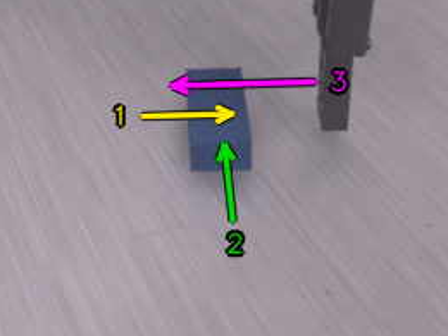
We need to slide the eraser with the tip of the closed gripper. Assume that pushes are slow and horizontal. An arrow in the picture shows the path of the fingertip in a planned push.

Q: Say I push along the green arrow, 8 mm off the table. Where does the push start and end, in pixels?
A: From (232, 220) to (224, 145)

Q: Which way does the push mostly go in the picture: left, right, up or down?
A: up

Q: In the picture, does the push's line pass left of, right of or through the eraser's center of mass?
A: Through it

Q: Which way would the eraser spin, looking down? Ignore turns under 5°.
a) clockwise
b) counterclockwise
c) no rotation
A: c
